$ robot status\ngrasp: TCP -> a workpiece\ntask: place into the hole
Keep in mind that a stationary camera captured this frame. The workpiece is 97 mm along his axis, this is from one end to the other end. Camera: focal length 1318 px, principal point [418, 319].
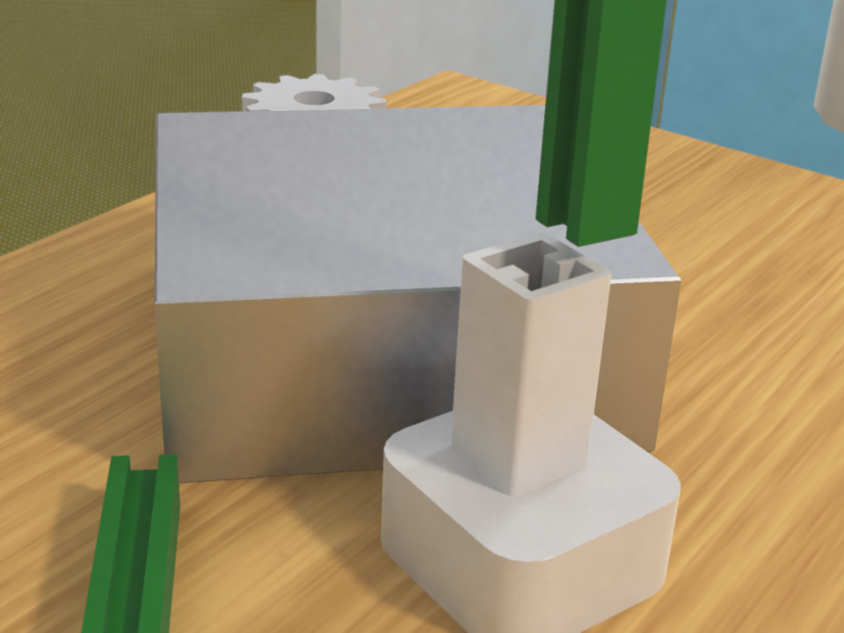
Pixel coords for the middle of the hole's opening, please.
[536, 264]

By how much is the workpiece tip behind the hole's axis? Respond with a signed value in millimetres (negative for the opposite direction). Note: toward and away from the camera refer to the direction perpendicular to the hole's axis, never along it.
7.5

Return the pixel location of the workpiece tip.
[585, 228]

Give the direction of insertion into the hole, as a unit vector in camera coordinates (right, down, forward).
[-0.04, 0.87, 0.49]

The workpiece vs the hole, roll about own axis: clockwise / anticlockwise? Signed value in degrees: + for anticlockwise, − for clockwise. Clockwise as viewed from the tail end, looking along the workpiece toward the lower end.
-6

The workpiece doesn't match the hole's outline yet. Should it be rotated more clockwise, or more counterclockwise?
It should be rotated more counterclockwise.

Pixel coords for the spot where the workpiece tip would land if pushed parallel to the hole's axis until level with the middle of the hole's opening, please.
[582, 251]

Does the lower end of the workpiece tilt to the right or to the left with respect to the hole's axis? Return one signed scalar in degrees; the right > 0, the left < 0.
0

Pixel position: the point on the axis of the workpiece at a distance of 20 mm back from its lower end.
[596, 129]

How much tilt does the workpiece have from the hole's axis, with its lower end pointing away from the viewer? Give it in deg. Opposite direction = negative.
-2

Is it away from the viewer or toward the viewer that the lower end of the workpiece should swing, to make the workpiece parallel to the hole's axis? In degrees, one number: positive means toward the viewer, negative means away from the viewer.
-2

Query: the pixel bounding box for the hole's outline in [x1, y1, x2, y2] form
[483, 241, 590, 289]

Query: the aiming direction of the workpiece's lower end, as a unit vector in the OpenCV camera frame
[-0.04, 0.89, 0.46]
